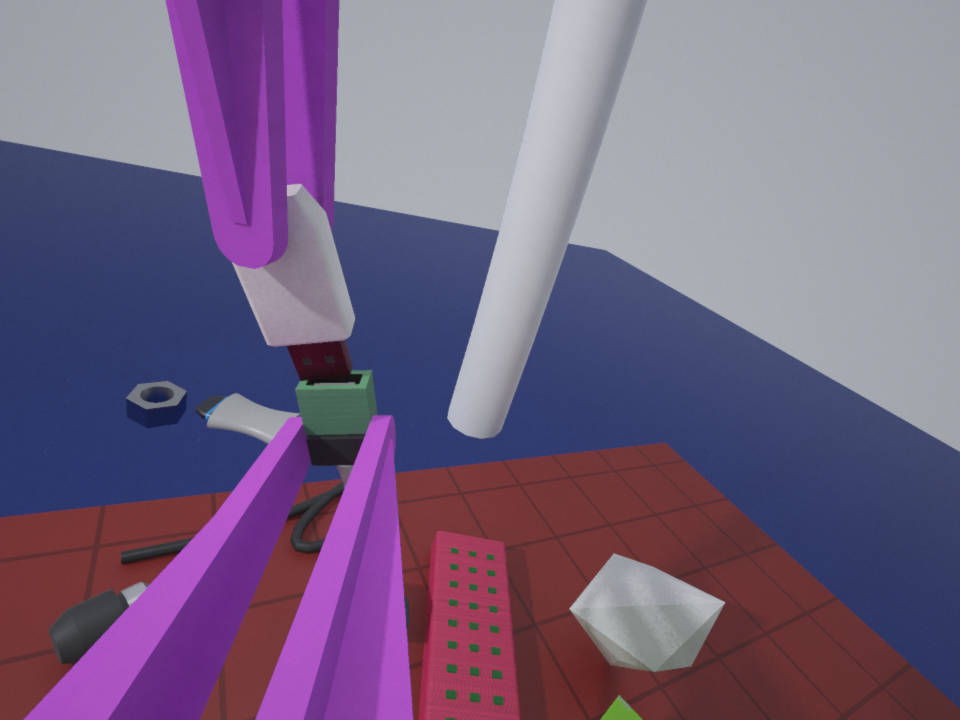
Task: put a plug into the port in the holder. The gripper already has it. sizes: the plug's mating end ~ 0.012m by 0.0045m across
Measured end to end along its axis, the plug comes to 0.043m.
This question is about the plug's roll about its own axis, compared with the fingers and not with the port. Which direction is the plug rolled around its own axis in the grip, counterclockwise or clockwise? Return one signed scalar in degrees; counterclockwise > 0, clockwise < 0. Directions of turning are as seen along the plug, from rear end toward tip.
16
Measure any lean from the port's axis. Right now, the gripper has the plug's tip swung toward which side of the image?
Right
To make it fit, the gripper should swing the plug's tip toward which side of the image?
Left
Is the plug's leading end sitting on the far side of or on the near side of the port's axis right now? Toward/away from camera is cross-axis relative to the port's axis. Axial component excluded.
Far side
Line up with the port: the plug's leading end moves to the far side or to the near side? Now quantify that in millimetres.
2.0 mm to the near side
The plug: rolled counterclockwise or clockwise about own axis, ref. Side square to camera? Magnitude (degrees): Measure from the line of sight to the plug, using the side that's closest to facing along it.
22° clockwise
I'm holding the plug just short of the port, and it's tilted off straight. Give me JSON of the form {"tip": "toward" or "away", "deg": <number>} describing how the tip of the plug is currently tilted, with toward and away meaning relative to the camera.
{"tip": "away", "deg": 8}
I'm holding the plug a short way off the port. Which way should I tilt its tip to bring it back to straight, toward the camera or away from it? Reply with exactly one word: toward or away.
toward
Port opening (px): (334, 379)
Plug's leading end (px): (327, 373)
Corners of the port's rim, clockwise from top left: (311, 374), (363, 373), (359, 384), (305, 385)
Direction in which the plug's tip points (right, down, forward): [0.07, 0.78, 0.63]
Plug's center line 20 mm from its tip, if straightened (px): (313, 294)
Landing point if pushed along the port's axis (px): (327, 376)
